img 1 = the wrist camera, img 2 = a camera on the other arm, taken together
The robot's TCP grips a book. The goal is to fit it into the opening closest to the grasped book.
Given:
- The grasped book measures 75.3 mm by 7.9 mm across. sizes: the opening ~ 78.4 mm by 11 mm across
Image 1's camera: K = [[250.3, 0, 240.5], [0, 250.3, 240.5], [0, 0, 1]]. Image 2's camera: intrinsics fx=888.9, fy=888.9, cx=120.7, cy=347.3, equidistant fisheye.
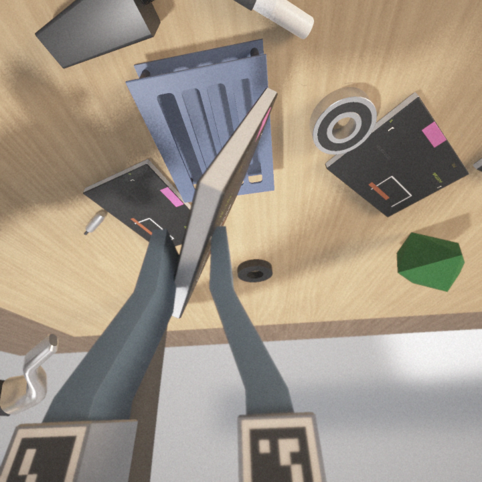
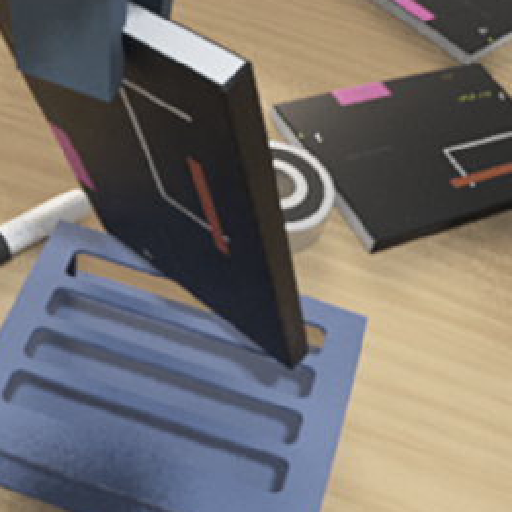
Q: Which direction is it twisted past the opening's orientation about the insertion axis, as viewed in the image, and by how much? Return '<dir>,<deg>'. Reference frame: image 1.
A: clockwise,26.8

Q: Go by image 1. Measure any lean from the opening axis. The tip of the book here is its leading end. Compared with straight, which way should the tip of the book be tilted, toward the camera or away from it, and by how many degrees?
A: Toward the camera, 14.3°

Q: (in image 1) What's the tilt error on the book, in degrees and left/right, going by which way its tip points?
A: 13.7° right

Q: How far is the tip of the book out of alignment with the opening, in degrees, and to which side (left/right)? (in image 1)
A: 13.7 degrees, right

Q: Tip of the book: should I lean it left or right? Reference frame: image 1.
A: Left.

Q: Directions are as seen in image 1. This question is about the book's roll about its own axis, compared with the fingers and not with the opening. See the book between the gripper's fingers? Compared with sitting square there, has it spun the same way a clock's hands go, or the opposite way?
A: It has spun the same way as a clock's hands, by 22.2°.

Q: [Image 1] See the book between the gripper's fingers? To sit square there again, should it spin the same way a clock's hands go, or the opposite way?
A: It should spin the opposite way to a clock's hands, by 22.2°.

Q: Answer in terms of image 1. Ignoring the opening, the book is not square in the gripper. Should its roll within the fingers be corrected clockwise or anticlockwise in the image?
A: Anticlockwise
